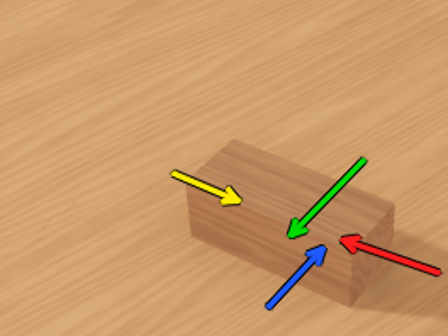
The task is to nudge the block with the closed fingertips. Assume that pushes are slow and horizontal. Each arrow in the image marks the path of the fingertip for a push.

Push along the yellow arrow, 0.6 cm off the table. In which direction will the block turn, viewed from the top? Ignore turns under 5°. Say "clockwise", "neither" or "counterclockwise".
neither
